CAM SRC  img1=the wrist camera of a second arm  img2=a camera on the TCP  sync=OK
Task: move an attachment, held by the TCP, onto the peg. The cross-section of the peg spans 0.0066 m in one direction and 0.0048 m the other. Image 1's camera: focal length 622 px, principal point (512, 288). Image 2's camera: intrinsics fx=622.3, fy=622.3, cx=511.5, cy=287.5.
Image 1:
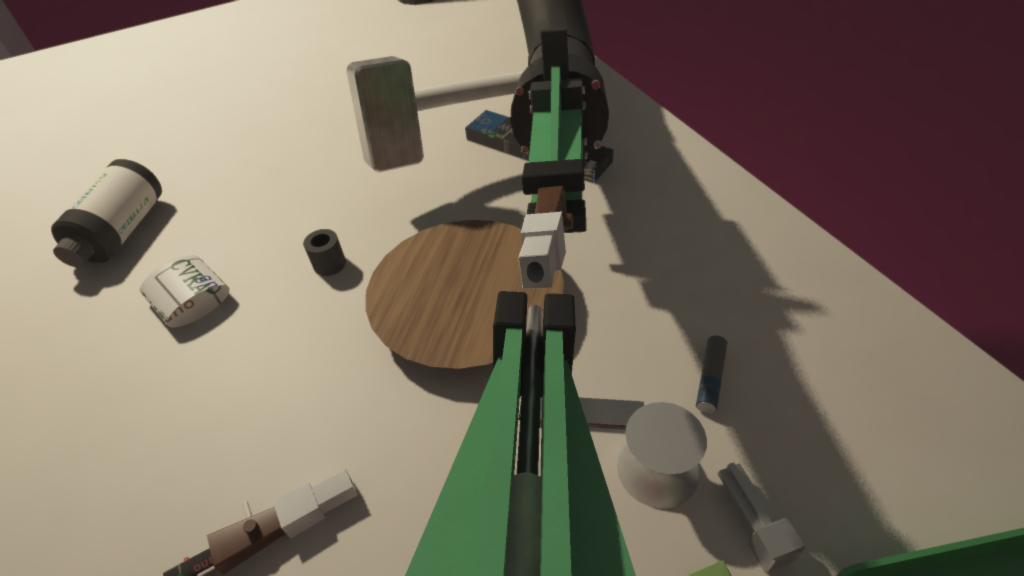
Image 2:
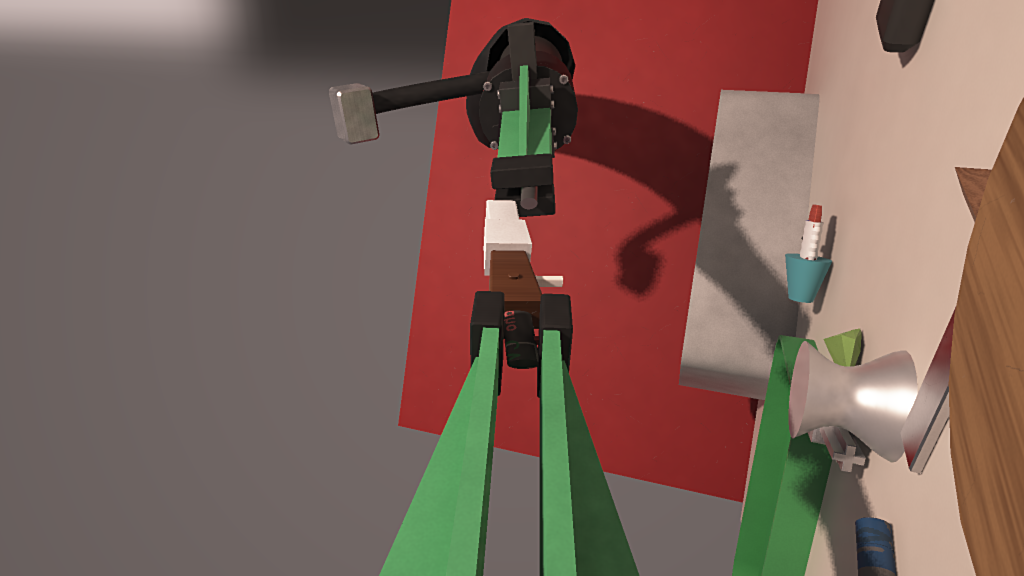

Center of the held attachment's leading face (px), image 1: (535, 272)
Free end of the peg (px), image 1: (535, 313)
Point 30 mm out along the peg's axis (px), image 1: (537, 265)
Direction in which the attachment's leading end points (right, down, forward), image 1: [-0.14, 0.42, -0.90]
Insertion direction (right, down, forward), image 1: [-0.06, 0.53, -0.85]
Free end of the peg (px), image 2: (528, 203)
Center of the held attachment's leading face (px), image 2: (500, 211)
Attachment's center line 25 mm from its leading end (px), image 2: (505, 244)
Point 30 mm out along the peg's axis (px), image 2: (527, 237)
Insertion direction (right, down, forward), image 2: [0.04, -0.51, 0.86]
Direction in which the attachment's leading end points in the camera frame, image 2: [-0.09, -0.57, 0.82]
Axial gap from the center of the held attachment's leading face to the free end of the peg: 7 mm
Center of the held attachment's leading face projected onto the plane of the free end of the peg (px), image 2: (501, 204)
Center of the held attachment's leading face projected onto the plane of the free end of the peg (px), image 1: (534, 283)
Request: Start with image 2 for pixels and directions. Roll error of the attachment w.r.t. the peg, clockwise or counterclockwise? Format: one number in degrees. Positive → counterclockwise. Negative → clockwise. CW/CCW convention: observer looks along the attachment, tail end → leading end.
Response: -10
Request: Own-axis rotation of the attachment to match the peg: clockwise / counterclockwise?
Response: Counterclockwise
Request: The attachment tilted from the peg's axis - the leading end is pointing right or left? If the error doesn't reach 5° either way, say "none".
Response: Left
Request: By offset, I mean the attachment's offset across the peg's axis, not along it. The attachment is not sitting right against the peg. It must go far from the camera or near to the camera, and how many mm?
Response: Near to the camera, by 1 mm.
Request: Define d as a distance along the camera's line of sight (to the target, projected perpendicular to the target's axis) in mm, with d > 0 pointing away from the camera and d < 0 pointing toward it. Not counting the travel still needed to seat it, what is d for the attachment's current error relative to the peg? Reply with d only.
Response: 1
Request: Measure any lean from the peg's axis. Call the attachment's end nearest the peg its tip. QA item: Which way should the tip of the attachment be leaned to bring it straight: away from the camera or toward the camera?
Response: The tip should be leaned 4° away from the camera.
